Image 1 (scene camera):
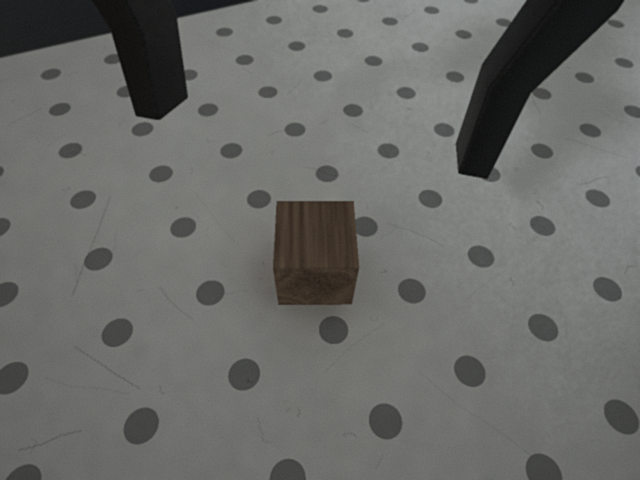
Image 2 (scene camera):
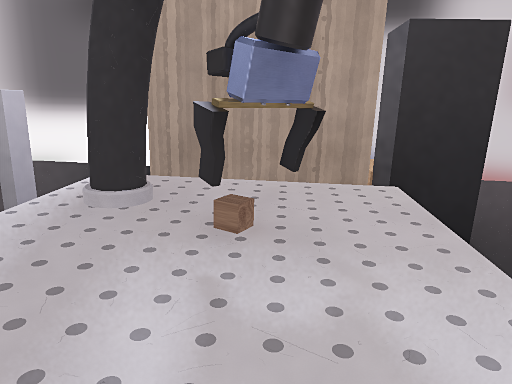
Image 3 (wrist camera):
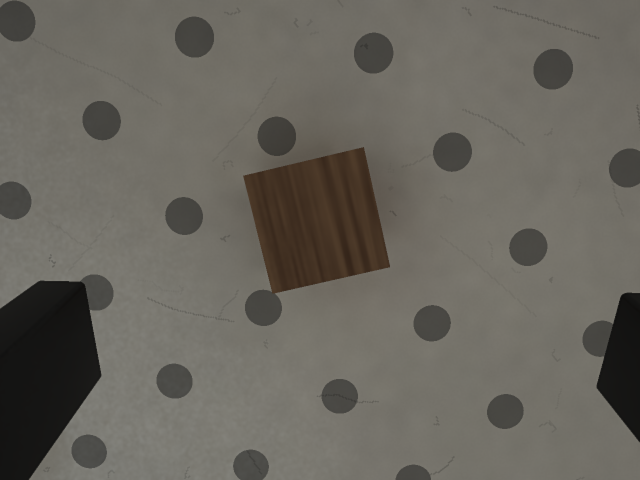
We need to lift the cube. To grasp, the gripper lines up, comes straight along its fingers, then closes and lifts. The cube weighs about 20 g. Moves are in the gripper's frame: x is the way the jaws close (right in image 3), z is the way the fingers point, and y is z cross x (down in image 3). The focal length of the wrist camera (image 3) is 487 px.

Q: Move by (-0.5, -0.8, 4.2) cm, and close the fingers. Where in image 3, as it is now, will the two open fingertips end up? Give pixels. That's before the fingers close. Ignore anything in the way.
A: (137, 224) and (514, 231)

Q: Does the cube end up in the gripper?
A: Yes.
